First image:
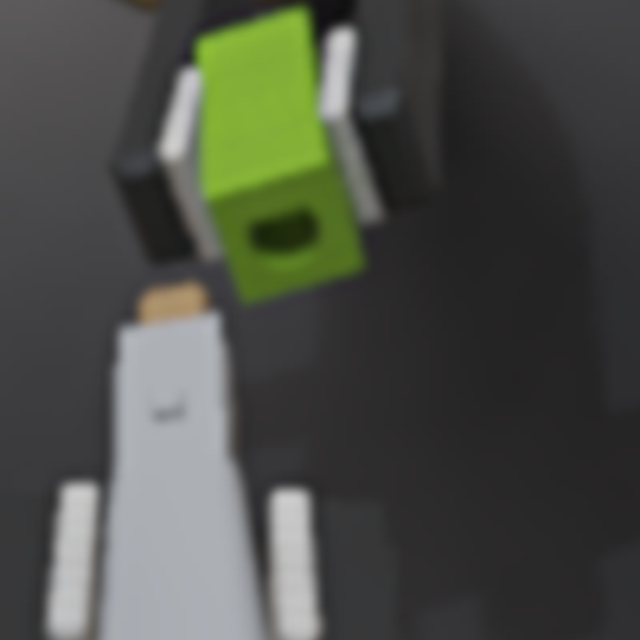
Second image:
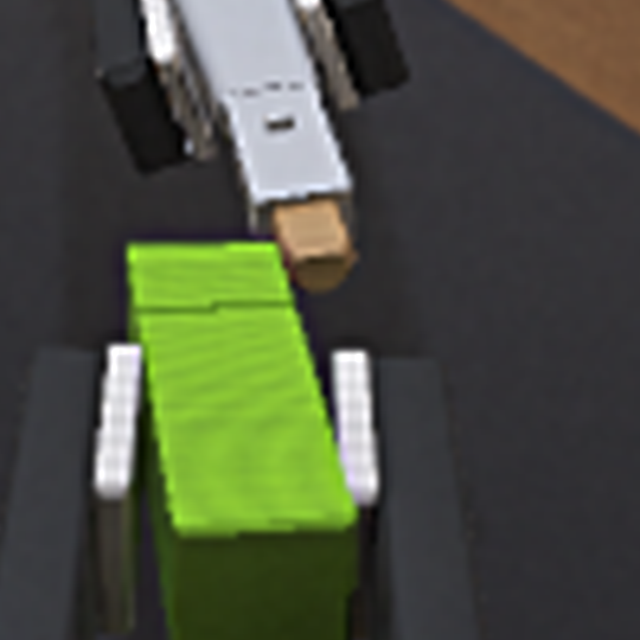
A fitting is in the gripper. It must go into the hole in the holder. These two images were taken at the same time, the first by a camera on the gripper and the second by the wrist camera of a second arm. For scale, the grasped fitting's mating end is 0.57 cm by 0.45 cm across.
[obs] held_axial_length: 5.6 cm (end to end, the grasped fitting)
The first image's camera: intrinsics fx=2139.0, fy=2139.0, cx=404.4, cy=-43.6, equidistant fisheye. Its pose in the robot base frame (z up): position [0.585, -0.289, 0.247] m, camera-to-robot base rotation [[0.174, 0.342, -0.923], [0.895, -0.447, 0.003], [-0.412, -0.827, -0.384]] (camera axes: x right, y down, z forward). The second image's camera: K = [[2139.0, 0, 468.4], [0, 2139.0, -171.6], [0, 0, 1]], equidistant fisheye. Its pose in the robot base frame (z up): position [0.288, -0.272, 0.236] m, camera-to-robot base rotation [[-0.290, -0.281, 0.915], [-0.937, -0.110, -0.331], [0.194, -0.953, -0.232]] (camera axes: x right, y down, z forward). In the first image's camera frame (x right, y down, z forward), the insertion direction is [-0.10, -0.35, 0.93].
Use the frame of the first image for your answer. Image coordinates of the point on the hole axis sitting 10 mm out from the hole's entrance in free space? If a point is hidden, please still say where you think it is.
[290, 291]
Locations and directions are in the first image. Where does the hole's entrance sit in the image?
[284, 233]
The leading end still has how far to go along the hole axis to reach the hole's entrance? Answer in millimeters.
5.8 mm
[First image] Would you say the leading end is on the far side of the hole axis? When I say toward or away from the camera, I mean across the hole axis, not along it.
yes
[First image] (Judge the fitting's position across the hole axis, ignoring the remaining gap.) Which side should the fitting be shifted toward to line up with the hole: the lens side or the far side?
the lens side
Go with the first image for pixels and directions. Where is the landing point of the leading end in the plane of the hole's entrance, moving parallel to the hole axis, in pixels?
[175, 267]
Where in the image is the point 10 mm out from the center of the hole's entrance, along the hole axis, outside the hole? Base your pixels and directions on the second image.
[187, 245]
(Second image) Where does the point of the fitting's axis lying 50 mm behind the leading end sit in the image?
[241, 20]
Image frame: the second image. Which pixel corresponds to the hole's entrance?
[200, 310]
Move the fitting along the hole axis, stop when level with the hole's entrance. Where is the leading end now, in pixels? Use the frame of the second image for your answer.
[333, 305]
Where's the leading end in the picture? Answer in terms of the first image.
[175, 301]
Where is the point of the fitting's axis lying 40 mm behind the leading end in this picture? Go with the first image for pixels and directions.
[179, 593]
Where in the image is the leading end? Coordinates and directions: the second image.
[321, 268]
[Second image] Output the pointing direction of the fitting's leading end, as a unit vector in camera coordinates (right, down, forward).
[0.22, 0.30, -0.93]
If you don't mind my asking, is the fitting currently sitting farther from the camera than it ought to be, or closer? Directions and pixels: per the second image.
farther
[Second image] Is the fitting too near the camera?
No
